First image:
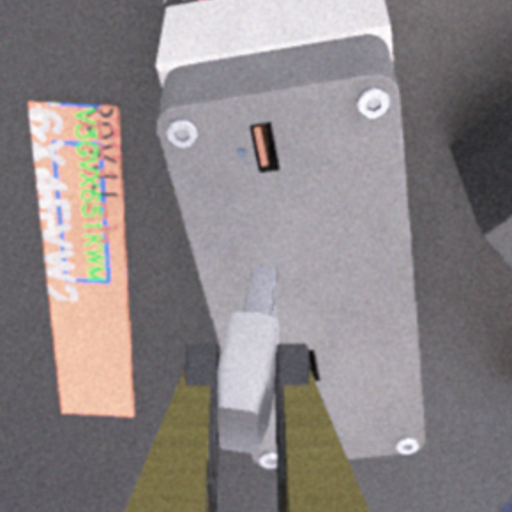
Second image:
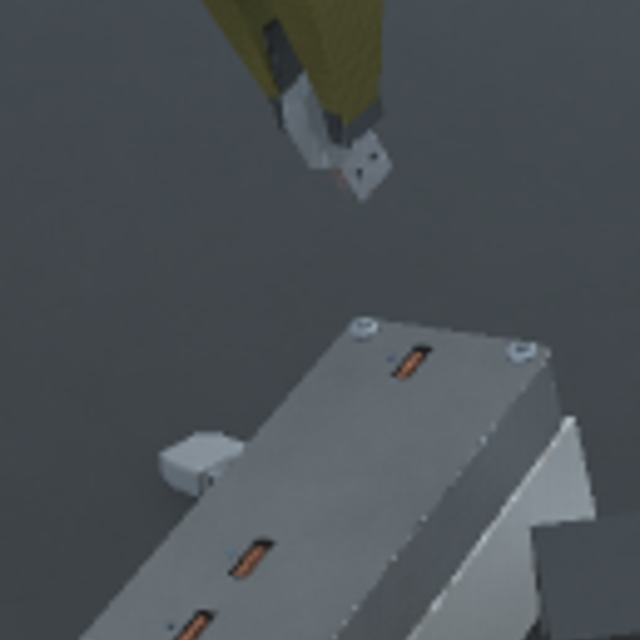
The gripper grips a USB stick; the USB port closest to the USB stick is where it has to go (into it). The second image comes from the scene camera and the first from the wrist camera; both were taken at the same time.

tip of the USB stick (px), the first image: (265, 286)
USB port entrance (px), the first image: (265, 148)
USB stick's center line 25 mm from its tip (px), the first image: (242, 407)
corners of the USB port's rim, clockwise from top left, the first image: (248, 125), (271, 121), (280, 170), (259, 173)
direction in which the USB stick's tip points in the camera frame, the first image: [0.16, -0.81, 0.56]
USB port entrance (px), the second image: (412, 361)
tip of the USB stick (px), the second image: (370, 184)
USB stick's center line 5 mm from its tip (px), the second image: (360, 167)
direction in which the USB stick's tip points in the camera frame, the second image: [0.43, 0.80, 0.43]
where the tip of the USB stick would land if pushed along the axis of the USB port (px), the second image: (412, 361)
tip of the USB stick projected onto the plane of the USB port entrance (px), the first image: (265, 148)
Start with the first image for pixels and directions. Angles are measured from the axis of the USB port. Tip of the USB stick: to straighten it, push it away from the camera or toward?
Away
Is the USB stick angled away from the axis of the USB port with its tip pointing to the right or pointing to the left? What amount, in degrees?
right, 9 deg
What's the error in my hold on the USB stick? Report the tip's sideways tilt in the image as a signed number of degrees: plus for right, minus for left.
9°
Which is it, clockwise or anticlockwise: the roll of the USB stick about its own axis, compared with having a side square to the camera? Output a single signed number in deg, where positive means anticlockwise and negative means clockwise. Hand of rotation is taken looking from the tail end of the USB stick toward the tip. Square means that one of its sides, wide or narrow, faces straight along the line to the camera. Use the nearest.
7
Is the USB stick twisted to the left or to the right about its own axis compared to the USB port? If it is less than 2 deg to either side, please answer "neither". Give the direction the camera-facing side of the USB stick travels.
right
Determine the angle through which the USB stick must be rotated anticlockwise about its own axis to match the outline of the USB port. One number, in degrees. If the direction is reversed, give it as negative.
11
